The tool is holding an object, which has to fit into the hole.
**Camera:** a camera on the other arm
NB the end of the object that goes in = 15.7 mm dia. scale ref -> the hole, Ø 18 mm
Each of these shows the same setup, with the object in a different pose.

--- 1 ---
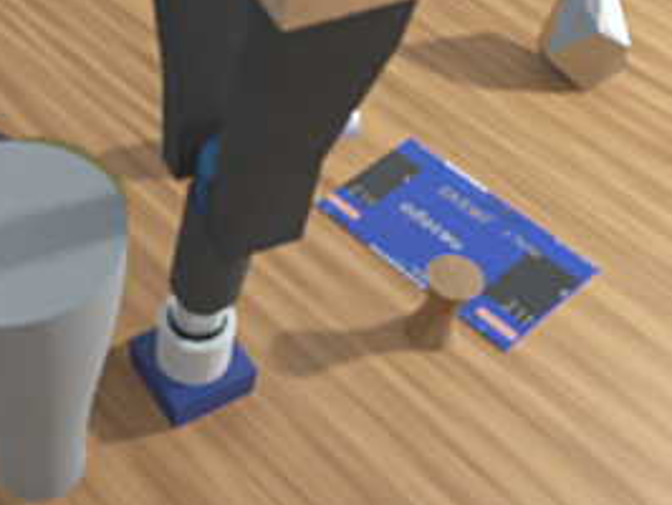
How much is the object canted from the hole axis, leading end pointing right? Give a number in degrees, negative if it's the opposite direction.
-5
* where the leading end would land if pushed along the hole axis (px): (196, 317)
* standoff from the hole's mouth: 1.8 mm

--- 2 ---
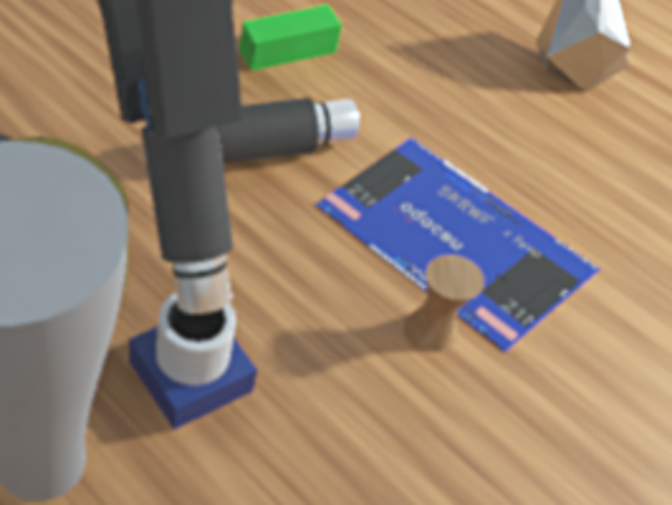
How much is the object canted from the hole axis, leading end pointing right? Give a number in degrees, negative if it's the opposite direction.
14
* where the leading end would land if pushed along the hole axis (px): (202, 316)
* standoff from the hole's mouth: 6.7 mm

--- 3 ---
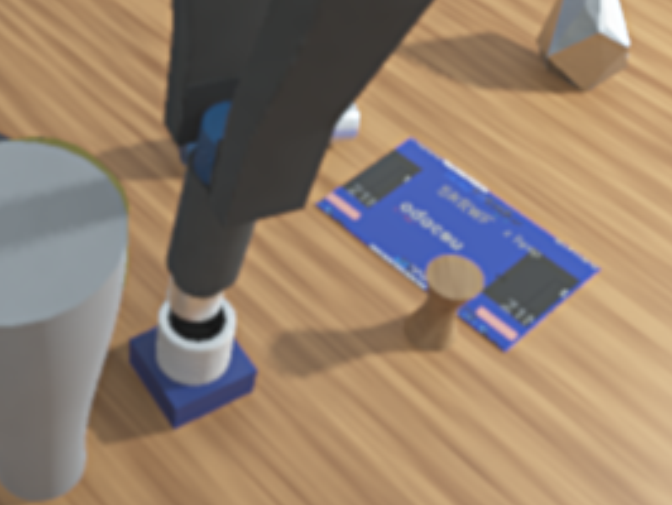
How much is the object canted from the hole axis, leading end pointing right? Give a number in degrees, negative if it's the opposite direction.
-6
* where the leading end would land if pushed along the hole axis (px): (190, 319)
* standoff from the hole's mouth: 9.9 mm

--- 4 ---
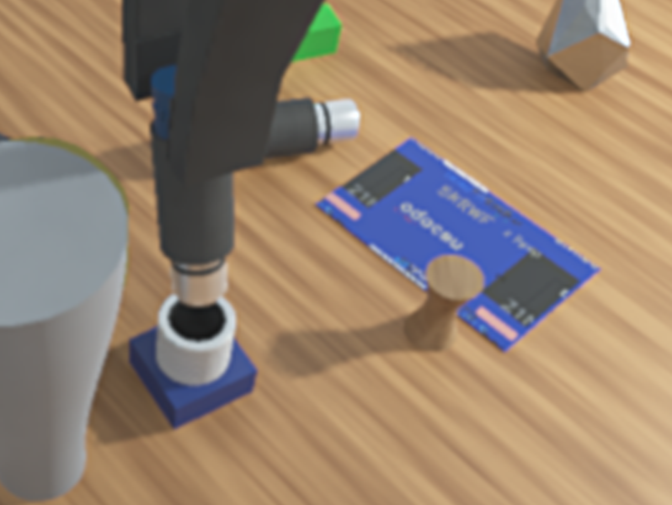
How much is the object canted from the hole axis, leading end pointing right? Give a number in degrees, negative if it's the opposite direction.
8
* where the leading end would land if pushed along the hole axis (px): (196, 316)
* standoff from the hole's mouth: 13.6 mm

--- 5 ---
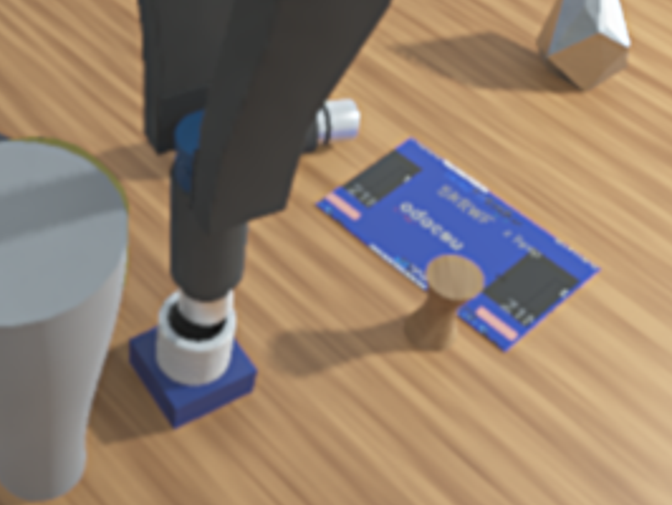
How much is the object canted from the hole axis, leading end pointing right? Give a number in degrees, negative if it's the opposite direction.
3
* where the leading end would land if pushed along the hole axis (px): (203, 316)
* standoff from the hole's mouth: 6.0 mm

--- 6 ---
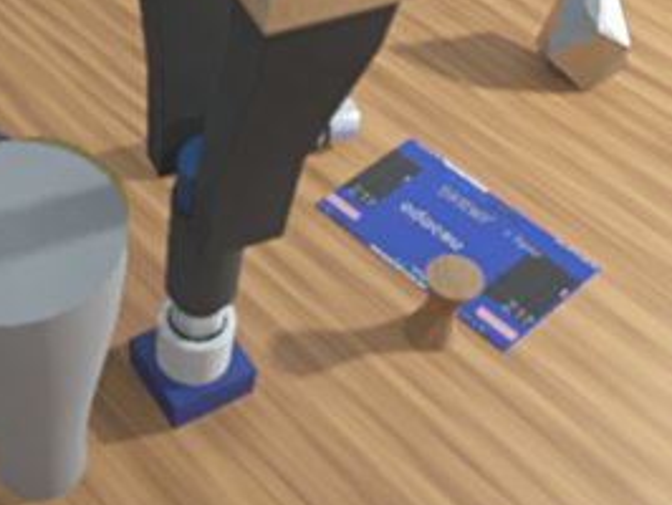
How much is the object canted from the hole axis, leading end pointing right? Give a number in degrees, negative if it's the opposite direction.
0
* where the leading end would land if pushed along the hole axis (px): (197, 318)
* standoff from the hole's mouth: 0.1 mm

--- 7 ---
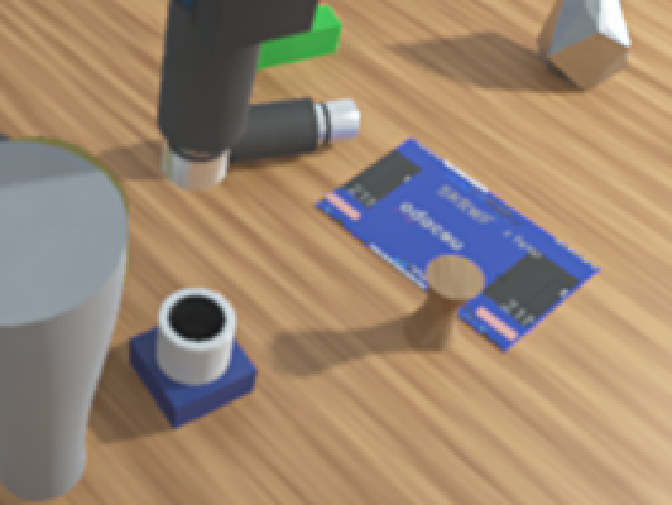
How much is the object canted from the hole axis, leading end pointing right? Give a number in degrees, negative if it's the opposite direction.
-2
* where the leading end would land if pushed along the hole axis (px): (179, 310)
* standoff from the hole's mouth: 60.3 mm

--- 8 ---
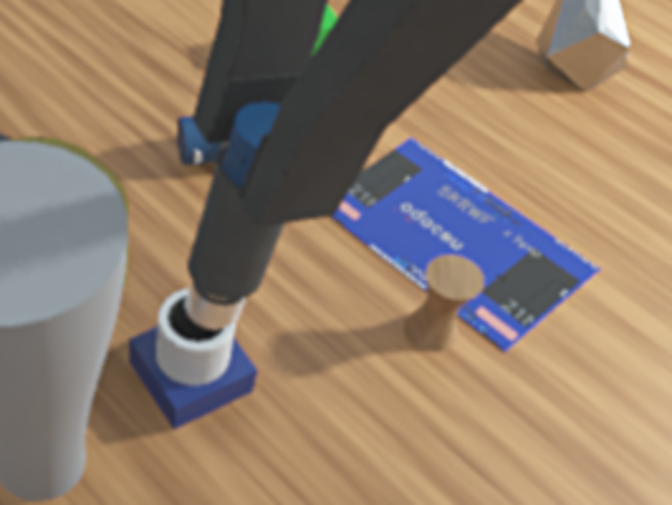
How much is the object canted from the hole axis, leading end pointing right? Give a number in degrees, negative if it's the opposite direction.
-7
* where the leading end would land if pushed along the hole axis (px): (208, 333)
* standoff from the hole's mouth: 12.8 mm
